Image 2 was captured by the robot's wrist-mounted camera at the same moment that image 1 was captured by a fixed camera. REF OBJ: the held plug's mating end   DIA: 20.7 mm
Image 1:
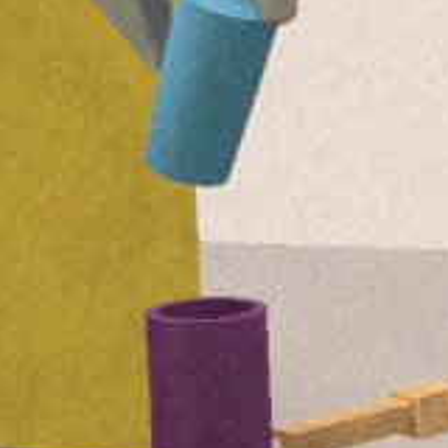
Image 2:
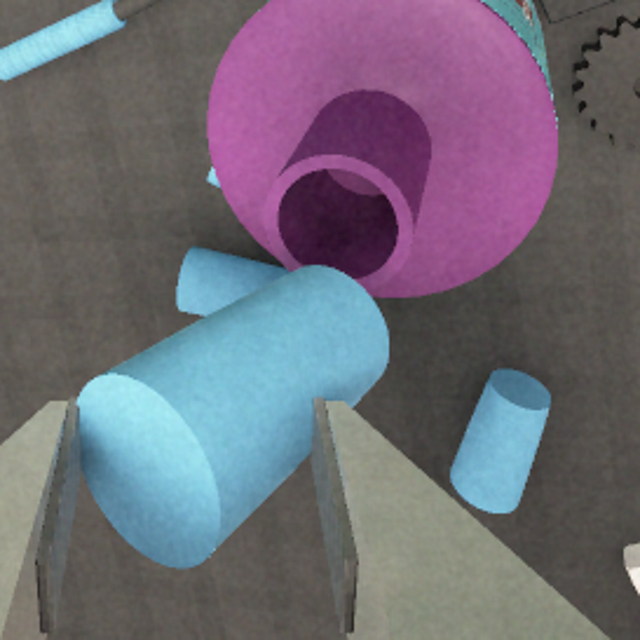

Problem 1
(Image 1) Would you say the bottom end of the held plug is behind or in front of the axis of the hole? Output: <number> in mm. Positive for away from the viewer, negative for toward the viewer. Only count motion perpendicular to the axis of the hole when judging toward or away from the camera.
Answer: +4
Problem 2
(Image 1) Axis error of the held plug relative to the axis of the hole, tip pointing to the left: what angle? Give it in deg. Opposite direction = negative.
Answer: +16
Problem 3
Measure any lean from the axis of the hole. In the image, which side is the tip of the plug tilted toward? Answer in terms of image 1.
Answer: Left
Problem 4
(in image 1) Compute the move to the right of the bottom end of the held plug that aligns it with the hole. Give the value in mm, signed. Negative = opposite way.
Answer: +3
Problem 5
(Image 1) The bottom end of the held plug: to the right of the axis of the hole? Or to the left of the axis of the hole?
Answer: left
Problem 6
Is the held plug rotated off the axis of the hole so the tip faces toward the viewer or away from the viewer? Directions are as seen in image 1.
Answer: away
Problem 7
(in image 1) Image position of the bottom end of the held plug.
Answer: [186, 167]
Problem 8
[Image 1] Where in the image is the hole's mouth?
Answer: [206, 309]
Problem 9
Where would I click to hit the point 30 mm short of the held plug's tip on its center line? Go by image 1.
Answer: [220, 38]
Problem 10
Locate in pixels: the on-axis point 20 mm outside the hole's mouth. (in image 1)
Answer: [201, 216]
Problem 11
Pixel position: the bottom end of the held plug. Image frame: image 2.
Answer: [330, 328]
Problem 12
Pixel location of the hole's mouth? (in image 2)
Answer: [336, 225]
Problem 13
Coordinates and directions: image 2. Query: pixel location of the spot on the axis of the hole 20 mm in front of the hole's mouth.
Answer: [313, 280]
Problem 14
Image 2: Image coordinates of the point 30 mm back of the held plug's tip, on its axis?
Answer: [193, 431]
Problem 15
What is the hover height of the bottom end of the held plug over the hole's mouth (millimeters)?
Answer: 30 mm
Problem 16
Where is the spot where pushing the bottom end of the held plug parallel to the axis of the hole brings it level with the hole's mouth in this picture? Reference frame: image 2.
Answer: [362, 236]
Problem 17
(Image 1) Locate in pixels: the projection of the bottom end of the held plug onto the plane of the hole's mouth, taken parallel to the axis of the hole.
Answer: [193, 306]
